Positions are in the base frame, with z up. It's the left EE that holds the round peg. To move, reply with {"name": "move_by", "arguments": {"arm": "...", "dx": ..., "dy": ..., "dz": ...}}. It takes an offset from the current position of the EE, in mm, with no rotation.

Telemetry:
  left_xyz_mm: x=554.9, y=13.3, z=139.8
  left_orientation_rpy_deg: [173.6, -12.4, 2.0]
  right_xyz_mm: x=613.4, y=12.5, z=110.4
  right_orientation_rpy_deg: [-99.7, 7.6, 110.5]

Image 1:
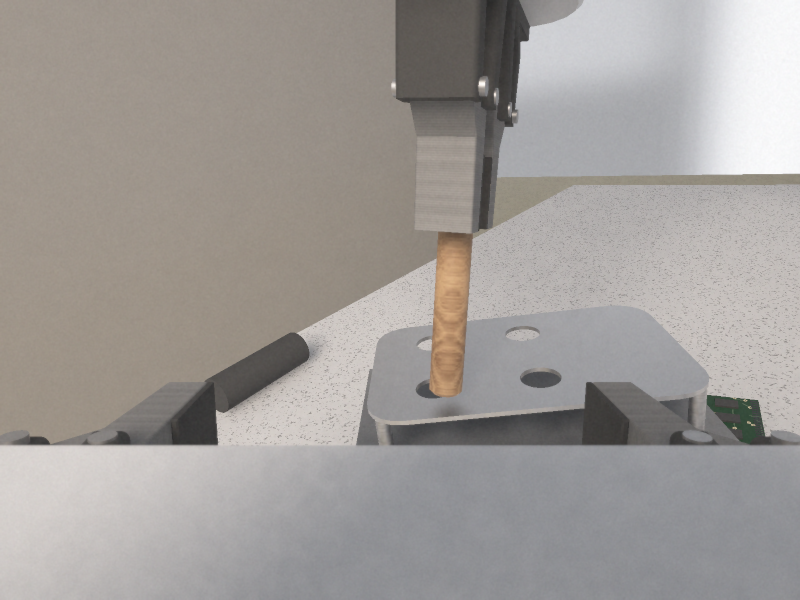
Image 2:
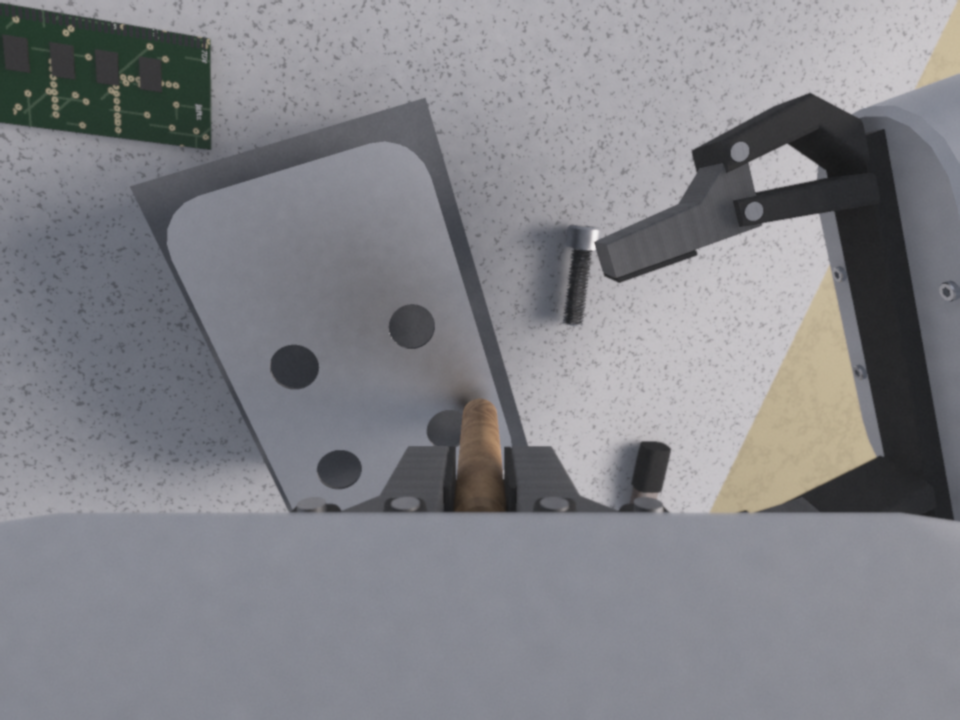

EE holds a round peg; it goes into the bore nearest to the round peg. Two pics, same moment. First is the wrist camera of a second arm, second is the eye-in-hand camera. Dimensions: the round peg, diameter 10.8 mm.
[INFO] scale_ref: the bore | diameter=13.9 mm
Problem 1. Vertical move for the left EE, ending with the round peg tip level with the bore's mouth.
{"name": "move_by", "arguments": {"arm": "left", "dx": 0.0, "dy": 0.0, "dz": -4.3}}
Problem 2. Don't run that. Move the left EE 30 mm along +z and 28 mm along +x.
{"name": "move_by", "arguments": {"arm": "left", "dx": 28.0, "dy": 0.0, "dz": 30.0}}
